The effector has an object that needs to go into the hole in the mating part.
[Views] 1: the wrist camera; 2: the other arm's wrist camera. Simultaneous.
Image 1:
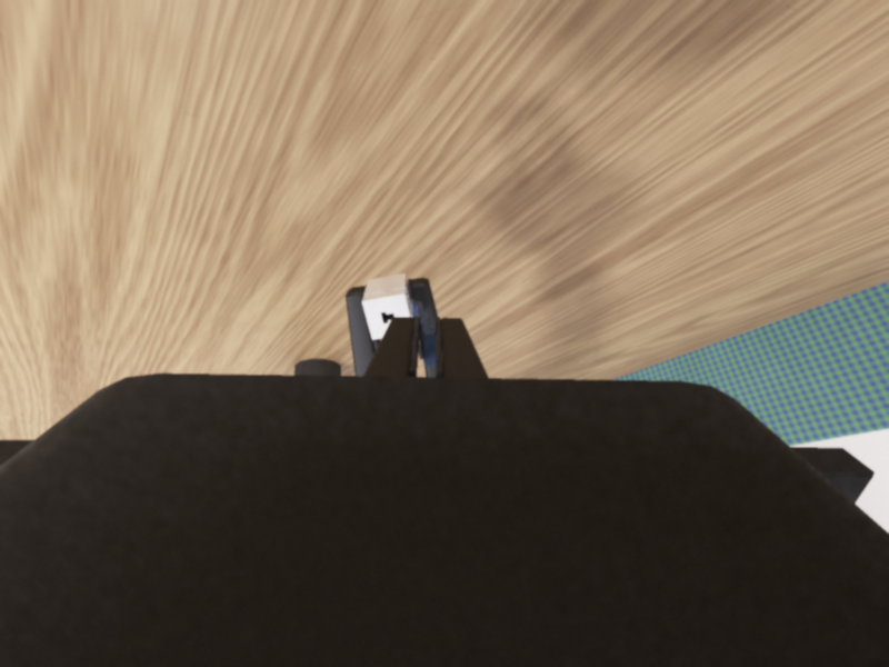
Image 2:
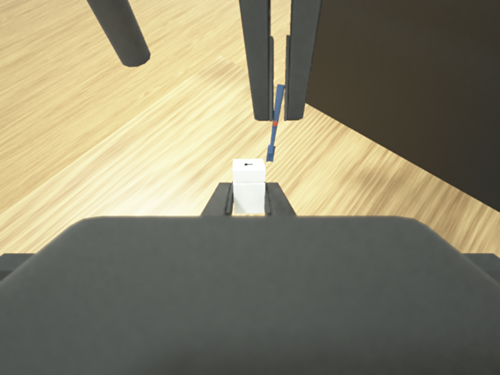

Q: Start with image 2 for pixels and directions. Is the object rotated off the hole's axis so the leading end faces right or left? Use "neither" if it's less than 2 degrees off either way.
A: left
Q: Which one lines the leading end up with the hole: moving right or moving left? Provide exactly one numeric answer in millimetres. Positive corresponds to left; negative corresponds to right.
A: +10.0
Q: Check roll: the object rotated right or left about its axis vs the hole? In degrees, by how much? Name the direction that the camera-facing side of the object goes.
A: Unclear from this view: somewhere between 18 degrees left and 10 degrees right. A closer look or another angle would help.
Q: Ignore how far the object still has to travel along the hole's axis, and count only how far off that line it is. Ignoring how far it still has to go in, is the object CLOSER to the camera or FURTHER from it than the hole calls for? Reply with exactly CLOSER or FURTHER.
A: FURTHER
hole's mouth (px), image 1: (388, 317)
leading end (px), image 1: (415, 303)
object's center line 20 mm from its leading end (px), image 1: (423, 328)
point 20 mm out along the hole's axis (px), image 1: (384, 344)
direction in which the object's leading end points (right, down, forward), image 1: [-0.17, -0.44, 0.88]
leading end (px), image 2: (269, 161)
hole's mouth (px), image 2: (248, 164)
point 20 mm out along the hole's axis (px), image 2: (248, 120)
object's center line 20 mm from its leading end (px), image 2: (276, 118)
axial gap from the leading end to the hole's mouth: 0.3 mm
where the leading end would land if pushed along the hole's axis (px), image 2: (269, 161)
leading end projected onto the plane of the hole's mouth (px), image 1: (415, 303)
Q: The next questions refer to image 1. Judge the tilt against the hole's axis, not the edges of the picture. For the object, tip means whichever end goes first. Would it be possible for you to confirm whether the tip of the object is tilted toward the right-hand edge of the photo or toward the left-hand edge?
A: It is tilted toward the left-hand edge.
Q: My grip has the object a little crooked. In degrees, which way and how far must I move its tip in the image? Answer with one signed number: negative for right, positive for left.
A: -6°
